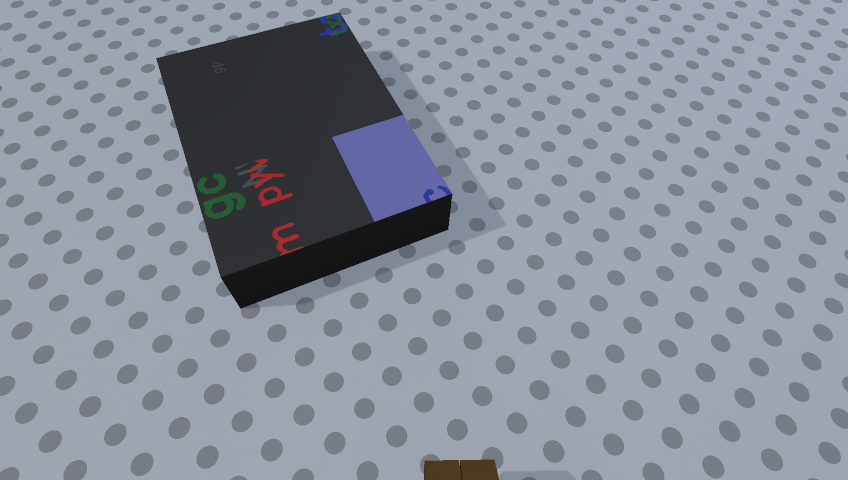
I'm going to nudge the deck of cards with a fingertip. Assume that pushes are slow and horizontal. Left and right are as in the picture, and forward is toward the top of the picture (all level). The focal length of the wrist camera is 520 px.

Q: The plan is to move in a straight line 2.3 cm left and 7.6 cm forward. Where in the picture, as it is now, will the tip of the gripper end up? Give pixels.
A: (367, 185)

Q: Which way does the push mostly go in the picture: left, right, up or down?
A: up

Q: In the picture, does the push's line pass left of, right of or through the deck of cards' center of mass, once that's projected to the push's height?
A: Right of it

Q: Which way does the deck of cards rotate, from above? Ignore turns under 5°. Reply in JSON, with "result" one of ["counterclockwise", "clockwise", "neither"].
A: {"result": "counterclockwise"}

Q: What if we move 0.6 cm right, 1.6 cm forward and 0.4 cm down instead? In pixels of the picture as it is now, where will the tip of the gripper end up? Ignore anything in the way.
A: (479, 405)

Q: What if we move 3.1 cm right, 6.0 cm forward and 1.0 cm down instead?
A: (554, 255)

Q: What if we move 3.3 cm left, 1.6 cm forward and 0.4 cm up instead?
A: (302, 396)

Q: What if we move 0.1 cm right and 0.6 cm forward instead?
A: (459, 449)
